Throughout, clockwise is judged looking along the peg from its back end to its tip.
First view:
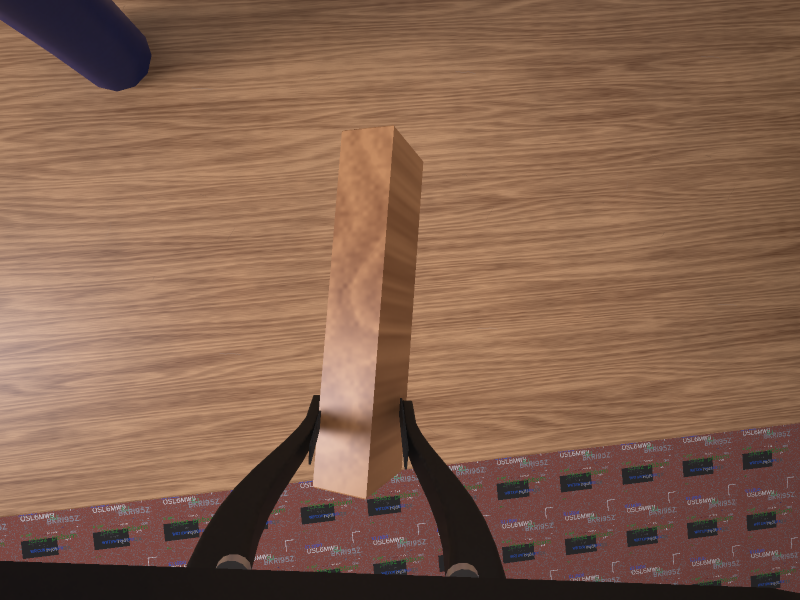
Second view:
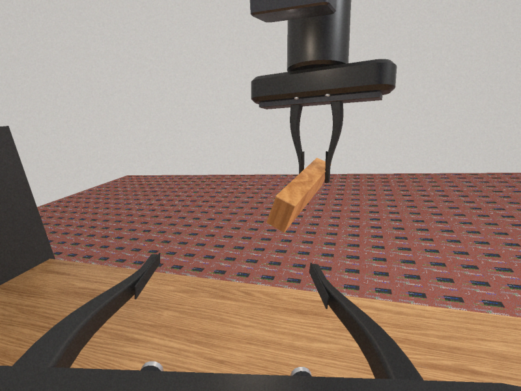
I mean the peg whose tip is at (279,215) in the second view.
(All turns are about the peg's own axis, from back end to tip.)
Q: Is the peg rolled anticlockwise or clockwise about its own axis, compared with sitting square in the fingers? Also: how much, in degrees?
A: Anticlockwise, 25.0°
